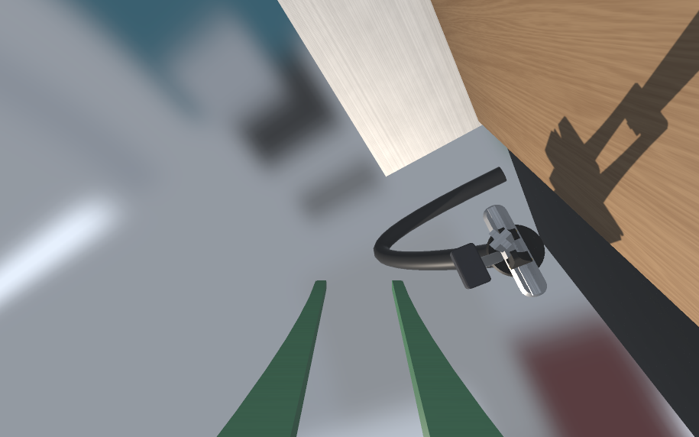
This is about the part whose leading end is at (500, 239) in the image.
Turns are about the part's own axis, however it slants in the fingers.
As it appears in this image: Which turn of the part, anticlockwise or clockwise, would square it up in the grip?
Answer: Clockwise
